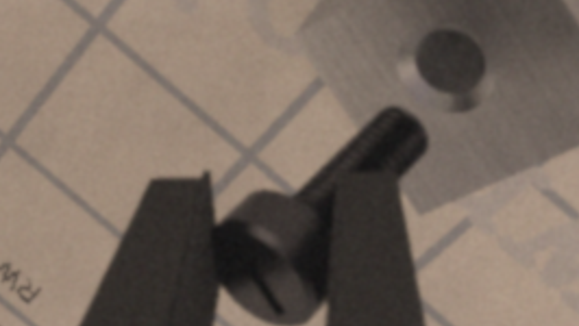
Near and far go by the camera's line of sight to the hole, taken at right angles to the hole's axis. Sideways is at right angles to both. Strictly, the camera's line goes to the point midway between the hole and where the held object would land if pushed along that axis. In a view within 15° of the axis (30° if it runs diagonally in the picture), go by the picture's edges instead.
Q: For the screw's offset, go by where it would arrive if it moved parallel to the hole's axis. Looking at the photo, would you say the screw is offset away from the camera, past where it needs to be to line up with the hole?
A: Yes
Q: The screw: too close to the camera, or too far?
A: Too far
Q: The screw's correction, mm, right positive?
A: 0.6 mm
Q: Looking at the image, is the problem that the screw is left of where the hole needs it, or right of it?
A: It's left of it.
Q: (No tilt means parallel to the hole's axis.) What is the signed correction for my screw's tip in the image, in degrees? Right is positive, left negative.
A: -11.0°
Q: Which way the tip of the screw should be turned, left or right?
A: It should be turned to the left.
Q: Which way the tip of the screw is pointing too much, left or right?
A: It points too much to the right.
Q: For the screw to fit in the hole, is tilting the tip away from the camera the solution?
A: Yes
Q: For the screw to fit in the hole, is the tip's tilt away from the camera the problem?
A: No
